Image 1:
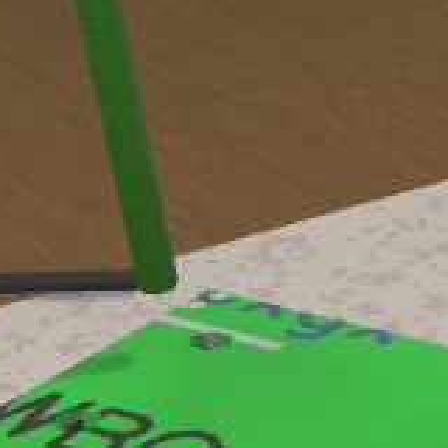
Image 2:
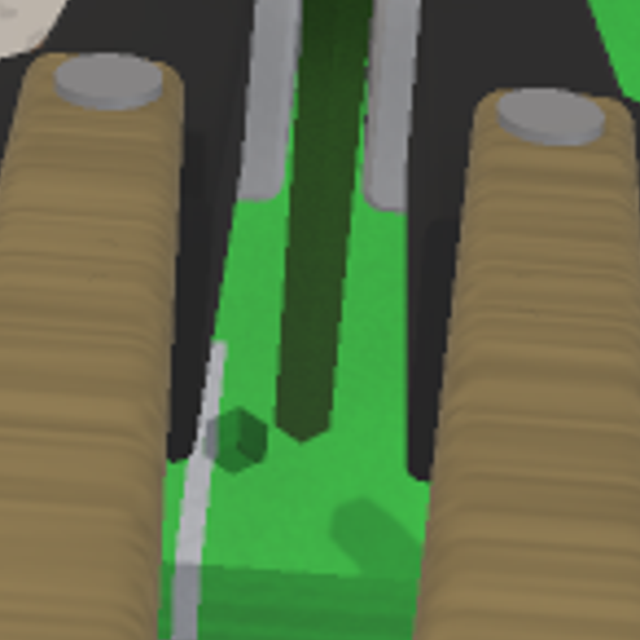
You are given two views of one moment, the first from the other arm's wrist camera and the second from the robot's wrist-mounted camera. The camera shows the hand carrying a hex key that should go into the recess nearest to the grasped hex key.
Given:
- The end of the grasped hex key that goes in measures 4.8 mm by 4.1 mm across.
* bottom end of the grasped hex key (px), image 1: [159, 288]
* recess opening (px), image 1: [211, 341]
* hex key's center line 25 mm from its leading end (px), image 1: [111, 65]
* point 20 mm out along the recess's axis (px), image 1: [193, 174]
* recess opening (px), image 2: [236, 440]
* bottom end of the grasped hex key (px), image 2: [303, 413]
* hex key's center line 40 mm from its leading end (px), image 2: [329, 97]
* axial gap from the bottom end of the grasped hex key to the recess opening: 8 mm
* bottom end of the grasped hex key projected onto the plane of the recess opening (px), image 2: [297, 476]
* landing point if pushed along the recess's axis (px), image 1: [167, 352]

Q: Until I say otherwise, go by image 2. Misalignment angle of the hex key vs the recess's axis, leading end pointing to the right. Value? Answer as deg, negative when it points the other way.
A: 0

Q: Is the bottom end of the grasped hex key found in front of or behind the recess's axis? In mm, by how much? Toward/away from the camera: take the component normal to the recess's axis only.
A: in front, 3 mm

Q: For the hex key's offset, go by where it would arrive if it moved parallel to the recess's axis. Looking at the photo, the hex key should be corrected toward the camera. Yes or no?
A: No

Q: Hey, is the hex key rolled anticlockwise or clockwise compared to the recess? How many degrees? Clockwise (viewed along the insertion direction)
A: 0°

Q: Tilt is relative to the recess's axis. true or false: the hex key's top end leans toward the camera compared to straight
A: true

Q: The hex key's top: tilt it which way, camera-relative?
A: Away from the camera.

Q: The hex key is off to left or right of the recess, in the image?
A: Right

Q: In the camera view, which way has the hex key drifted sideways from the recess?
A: To the right

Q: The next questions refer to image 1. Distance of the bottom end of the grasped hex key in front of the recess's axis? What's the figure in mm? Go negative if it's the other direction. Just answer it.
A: 2

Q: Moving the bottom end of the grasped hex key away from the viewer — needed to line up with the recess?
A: yes

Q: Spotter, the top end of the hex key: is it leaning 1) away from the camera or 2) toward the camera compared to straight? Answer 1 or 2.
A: 1

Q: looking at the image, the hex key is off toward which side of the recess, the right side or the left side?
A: the left side

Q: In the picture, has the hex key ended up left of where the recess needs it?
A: Yes
